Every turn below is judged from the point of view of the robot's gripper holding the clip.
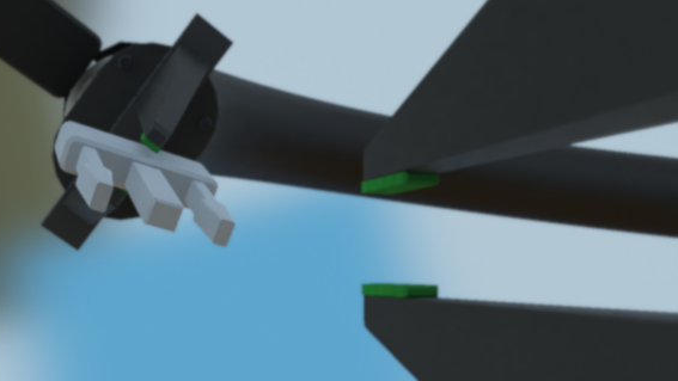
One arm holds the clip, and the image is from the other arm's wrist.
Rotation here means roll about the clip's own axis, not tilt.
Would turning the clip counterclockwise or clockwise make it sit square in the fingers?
Counterclockwise
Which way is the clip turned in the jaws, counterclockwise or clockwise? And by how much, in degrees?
Clockwise, 18°
